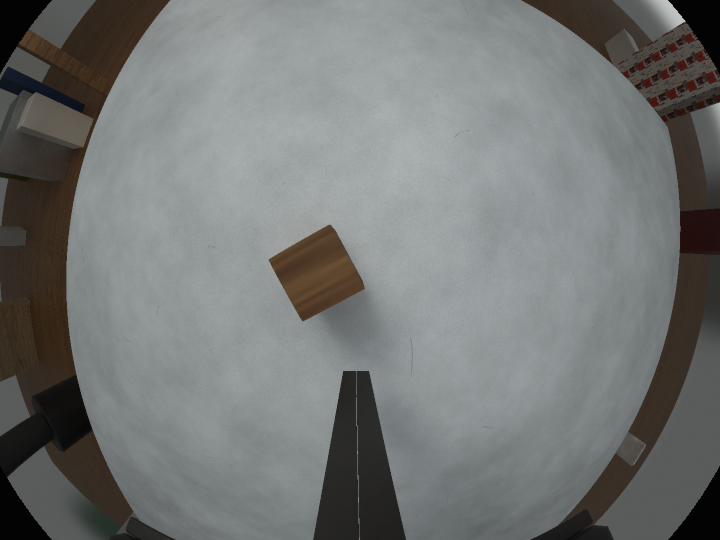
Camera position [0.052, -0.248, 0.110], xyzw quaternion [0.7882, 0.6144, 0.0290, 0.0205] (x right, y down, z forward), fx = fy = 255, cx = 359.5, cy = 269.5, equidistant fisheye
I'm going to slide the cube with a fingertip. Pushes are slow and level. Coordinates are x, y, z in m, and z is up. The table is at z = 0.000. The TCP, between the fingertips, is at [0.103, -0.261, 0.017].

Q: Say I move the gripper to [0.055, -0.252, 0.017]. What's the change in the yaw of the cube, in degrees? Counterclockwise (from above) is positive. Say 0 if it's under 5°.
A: 48

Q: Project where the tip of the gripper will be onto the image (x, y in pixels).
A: [345, 264]

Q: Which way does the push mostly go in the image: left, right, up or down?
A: up

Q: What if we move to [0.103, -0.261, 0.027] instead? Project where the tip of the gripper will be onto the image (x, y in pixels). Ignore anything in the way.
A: [356, 395]

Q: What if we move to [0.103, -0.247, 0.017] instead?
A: [388, 376]

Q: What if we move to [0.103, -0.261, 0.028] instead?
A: [355, 398]

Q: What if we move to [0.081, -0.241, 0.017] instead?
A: [390, 322]
